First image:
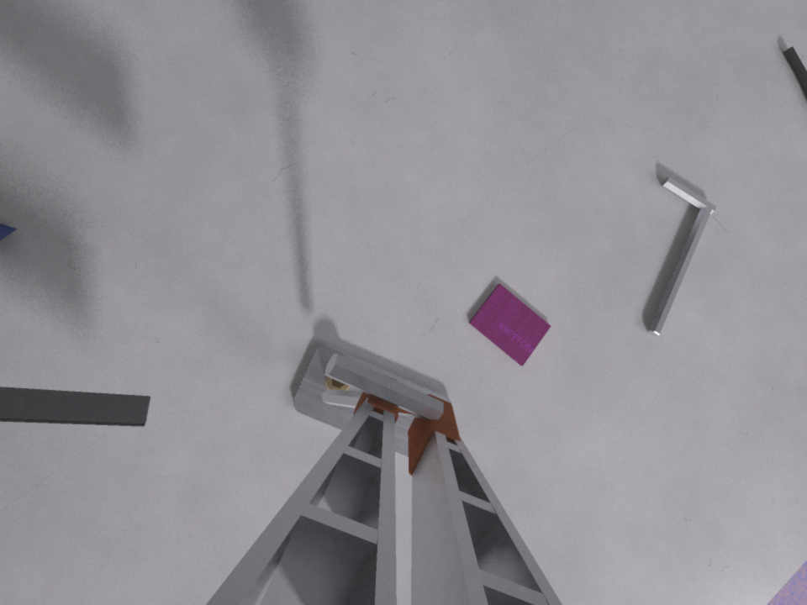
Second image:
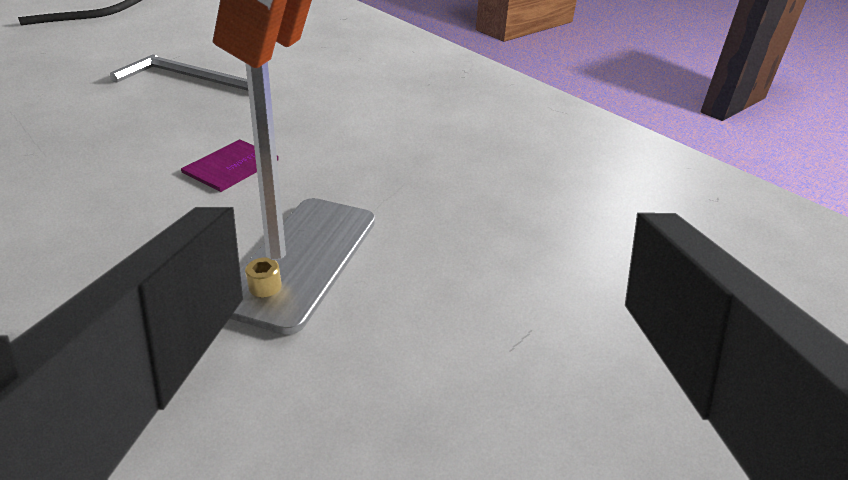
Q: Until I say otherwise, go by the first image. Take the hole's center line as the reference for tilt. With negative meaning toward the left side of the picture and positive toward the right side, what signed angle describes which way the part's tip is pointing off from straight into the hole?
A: -18°

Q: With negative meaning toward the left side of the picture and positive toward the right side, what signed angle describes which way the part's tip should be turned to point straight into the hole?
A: +18°

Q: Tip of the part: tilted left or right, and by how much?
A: Left by 18°

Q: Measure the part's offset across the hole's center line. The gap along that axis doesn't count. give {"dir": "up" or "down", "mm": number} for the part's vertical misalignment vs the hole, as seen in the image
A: {"dir": "down", "mm": 5.8}

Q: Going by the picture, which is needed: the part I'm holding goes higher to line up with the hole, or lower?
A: higher

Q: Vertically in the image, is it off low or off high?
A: Low

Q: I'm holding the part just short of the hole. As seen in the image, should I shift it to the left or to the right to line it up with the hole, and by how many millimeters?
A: To the right, 3.9 mm

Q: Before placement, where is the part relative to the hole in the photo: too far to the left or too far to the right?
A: It's too far to the left.
